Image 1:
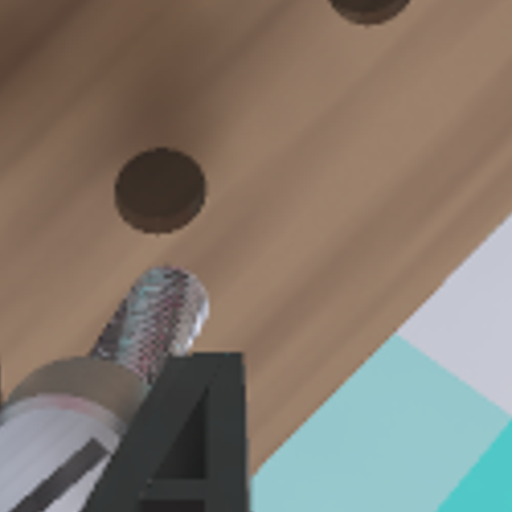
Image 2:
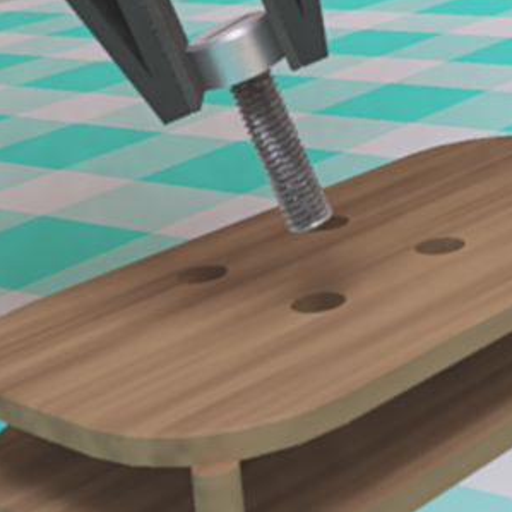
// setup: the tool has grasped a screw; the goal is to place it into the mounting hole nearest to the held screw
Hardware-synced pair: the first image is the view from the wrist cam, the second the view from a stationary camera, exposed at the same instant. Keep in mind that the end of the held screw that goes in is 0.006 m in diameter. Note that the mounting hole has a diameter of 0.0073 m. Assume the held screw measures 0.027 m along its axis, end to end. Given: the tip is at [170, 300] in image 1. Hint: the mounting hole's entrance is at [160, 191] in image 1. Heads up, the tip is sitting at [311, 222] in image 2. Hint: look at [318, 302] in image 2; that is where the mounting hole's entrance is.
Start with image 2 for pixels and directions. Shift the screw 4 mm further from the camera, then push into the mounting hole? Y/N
No. Tilt the screw's rear end 16.6° to the right, pivoting on its tip. Then make that move, and guide it straight in.
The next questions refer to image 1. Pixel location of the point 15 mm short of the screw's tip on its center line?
[113, 393]
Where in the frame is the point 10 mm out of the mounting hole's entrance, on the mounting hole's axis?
[164, 238]
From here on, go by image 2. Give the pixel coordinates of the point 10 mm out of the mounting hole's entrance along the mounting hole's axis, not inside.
[311, 228]
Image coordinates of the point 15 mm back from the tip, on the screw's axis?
[265, 115]
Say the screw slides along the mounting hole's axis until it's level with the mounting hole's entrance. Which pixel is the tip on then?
[320, 313]
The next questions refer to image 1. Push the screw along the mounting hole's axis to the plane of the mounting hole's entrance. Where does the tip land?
[165, 239]
